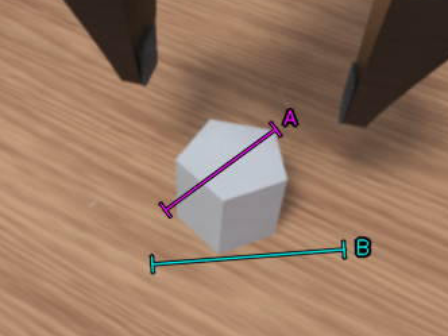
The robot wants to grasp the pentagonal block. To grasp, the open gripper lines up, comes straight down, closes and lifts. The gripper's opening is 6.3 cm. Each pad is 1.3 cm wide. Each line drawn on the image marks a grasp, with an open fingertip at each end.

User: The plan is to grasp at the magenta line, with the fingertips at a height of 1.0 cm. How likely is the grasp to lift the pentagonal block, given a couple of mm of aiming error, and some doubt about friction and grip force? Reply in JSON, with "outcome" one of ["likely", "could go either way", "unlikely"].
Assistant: {"outcome": "likely"}
